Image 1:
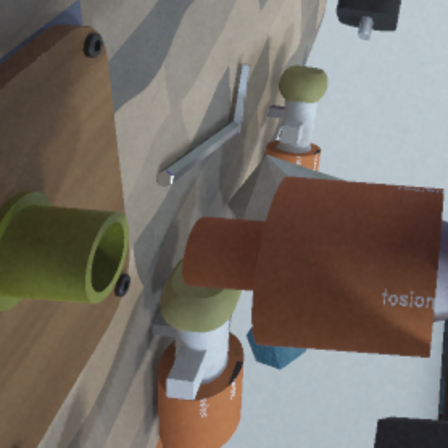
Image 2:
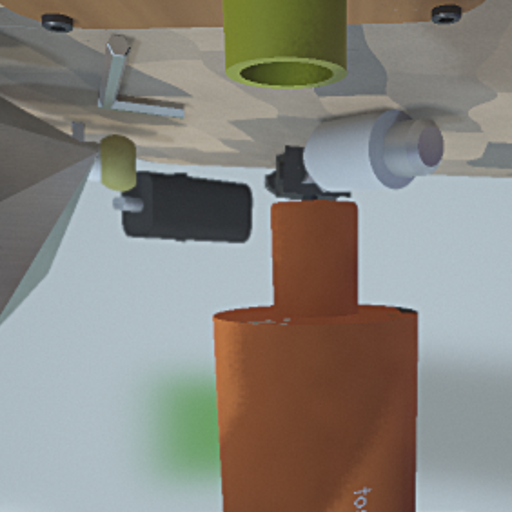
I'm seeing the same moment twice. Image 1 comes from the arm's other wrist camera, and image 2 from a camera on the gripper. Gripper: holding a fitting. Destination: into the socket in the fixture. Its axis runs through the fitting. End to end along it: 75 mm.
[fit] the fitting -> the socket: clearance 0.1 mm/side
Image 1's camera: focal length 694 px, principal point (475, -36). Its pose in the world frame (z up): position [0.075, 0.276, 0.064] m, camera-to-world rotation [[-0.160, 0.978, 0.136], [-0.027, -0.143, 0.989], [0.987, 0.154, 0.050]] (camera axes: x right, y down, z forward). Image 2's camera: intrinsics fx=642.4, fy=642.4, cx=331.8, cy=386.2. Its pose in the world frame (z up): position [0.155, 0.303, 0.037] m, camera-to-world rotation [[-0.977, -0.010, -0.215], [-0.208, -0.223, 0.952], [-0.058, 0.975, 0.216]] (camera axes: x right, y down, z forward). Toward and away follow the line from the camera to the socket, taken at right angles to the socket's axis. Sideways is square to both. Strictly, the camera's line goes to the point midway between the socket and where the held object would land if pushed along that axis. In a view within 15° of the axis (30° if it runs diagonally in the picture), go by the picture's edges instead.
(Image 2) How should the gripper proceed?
Move the fitting 2.8 mm left. Then slide it straight in.
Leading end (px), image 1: (194, 250)
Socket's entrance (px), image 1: (108, 256)
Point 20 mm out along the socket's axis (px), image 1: (234, 266)
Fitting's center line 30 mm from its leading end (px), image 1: (384, 265)
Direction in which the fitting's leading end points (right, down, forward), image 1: [-1.00, -0.09, -0.02]
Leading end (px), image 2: (314, 203)
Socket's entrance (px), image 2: (286, 74)
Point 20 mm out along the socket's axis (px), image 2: (291, 256)
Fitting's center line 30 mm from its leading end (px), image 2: (318, 449)
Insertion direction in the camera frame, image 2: [-0.01, -0.98, -0.21]
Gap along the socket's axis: 13.9 mm
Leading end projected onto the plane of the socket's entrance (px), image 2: (311, 73)
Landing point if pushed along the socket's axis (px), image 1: (106, 243)

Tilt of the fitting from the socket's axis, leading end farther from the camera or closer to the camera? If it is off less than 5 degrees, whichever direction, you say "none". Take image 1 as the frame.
none

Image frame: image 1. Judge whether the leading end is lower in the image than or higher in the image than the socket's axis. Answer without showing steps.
Higher

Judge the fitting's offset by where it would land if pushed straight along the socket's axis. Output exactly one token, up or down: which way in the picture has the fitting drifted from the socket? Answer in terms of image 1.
up
